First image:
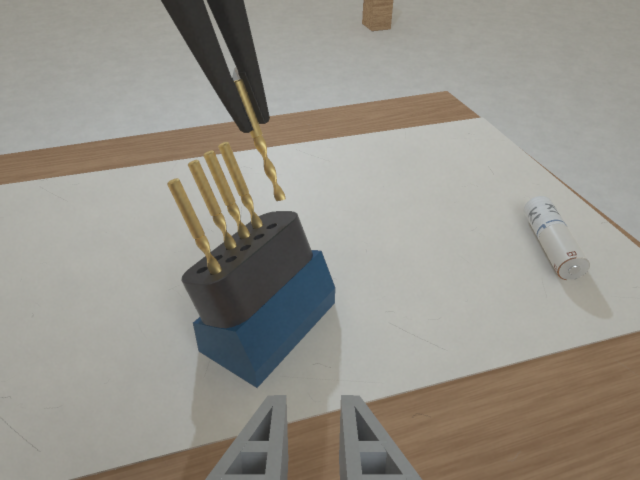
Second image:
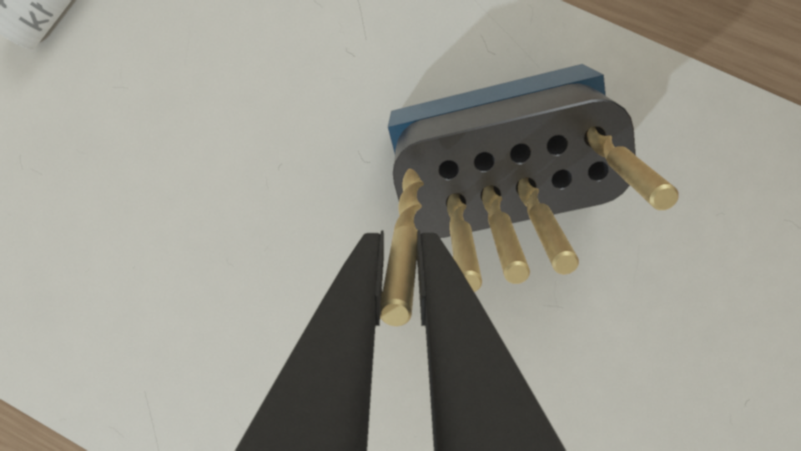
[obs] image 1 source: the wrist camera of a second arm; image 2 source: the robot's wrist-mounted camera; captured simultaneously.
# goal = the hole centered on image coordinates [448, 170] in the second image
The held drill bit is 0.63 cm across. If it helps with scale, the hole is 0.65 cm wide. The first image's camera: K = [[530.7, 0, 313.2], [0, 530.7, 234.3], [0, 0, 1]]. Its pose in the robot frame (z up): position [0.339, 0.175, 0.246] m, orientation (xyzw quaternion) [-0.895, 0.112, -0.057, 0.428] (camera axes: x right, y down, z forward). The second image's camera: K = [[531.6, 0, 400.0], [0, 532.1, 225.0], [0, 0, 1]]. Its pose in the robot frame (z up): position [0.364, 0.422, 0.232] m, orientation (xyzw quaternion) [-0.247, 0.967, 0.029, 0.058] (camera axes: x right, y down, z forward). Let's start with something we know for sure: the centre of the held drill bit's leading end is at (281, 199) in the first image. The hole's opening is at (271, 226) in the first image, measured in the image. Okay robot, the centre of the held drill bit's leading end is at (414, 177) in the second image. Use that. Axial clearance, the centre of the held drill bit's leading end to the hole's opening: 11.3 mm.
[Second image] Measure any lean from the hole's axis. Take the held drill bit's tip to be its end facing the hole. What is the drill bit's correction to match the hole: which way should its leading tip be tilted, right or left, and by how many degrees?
Left, 3 degrees
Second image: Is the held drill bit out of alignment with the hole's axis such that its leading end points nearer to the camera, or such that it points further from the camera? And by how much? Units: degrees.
2° nearer
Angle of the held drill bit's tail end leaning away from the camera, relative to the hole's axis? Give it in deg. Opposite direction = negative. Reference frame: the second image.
2
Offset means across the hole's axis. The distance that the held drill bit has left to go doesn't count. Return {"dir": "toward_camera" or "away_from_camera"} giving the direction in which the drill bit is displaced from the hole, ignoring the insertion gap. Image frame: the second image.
{"dir": "toward_camera"}
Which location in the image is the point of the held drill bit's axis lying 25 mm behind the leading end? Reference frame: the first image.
(265, 159)
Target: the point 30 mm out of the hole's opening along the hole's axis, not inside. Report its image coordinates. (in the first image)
(252, 179)
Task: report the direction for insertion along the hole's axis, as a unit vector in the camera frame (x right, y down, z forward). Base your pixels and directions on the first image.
[0.32, 0.86, 0.40]
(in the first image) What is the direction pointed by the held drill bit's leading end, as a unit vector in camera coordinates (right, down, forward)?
[0.32, 0.88, 0.35]
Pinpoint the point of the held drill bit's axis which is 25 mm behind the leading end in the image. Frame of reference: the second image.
(409, 212)
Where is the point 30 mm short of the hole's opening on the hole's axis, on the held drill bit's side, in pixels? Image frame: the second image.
(454, 205)
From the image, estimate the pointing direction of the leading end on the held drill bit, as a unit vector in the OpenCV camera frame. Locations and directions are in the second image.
[0.07, -0.45, 0.89]
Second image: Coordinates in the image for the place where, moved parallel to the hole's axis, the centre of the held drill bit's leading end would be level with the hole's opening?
(414, 165)
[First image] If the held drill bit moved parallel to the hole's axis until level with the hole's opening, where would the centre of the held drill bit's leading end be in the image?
(287, 217)
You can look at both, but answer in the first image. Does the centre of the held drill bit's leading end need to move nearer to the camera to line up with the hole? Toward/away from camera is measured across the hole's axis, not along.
yes
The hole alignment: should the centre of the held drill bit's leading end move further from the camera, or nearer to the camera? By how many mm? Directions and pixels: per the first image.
3.8 mm nearer
